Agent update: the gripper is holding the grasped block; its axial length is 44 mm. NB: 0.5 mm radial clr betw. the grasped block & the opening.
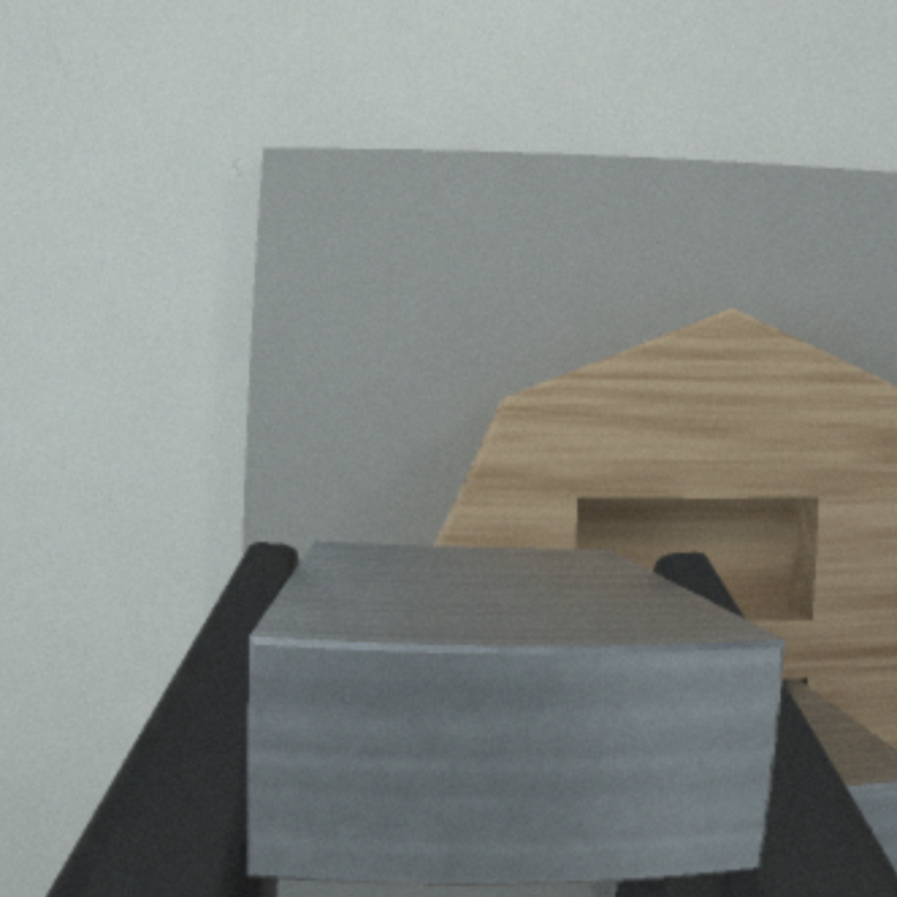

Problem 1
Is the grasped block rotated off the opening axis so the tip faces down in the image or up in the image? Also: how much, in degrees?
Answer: 0°
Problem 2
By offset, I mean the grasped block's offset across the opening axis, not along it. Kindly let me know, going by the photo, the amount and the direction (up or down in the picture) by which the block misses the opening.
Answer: Down, 2.3 mm
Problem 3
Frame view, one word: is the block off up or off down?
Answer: down
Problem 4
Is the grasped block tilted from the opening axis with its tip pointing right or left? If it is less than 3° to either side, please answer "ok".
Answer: left
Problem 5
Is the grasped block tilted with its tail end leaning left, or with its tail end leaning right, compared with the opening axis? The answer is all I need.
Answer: right
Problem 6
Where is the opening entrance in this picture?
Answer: (699, 561)
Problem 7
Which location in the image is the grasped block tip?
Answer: (460, 616)
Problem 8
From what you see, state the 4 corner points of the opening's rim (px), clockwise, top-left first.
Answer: (577, 496), (819, 497), (812, 620), (571, 624)
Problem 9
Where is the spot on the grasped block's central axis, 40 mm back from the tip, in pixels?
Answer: (511, 749)
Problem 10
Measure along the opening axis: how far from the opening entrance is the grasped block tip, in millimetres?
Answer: 17.6 mm
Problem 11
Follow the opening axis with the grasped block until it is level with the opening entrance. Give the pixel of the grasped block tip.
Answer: (460, 587)
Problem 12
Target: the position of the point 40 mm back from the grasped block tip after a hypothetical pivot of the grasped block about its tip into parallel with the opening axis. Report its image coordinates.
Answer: (458, 750)
